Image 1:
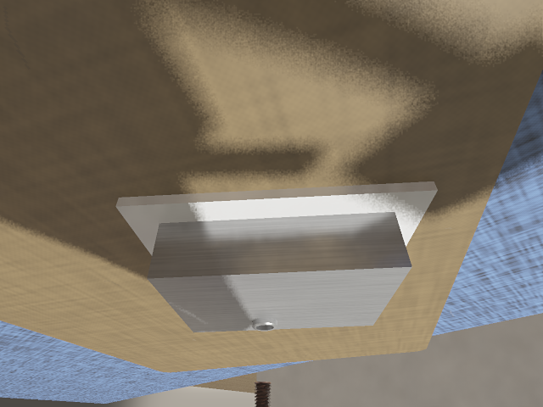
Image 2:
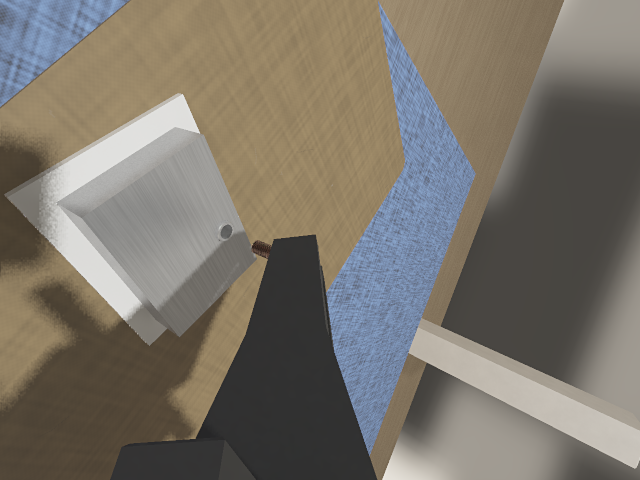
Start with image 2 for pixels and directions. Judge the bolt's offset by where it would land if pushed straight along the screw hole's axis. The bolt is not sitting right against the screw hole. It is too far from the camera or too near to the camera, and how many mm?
Too far from the camera, by 0.7 mm.
